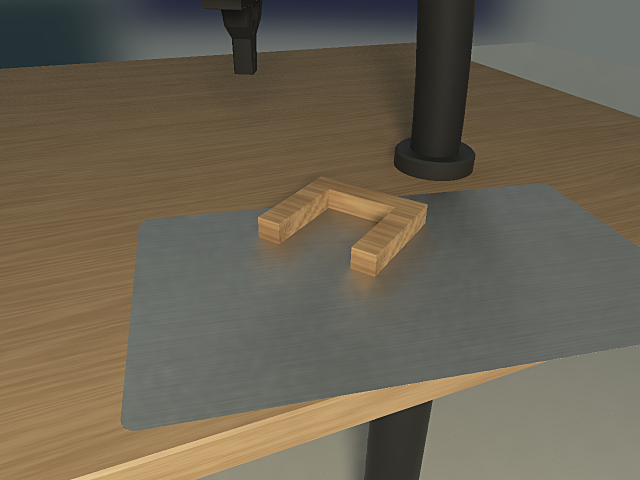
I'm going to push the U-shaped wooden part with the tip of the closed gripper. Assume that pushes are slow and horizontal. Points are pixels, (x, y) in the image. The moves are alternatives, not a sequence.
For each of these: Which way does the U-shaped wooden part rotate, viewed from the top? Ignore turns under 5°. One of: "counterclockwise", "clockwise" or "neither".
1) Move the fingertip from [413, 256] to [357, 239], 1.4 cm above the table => clockwise
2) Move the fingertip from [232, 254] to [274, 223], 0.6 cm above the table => clockwise
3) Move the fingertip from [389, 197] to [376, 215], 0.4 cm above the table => clockwise
